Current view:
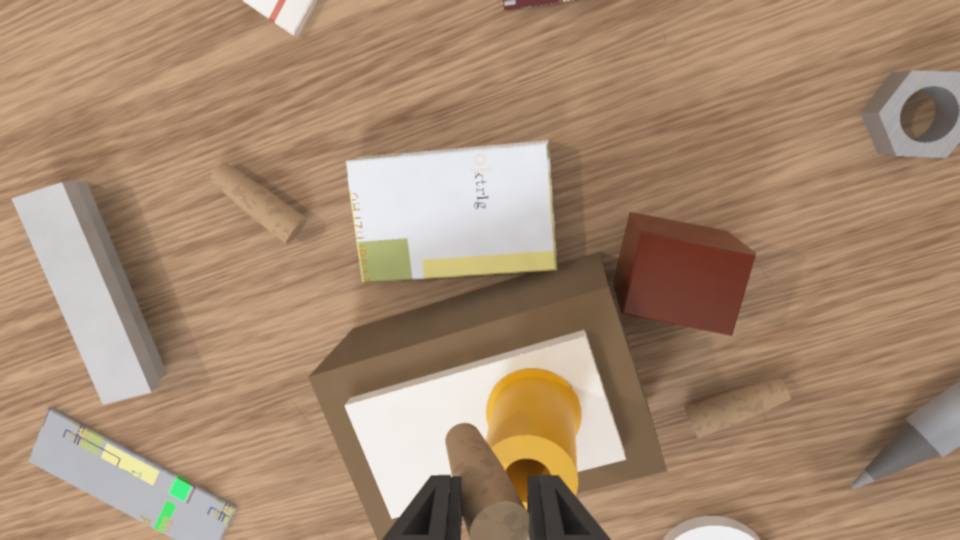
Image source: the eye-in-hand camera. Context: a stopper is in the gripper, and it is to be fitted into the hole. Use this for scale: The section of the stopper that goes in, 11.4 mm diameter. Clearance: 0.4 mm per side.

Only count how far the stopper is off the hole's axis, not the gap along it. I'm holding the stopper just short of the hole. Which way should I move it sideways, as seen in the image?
Right.
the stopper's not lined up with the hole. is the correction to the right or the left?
to the right
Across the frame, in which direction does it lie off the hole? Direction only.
left
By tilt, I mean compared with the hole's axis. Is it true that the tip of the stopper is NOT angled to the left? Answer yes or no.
no
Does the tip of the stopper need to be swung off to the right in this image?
Yes.
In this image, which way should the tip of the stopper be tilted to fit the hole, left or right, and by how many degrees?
Right, 19.7 degrees
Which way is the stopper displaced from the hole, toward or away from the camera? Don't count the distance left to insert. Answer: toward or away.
toward
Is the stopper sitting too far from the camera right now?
No
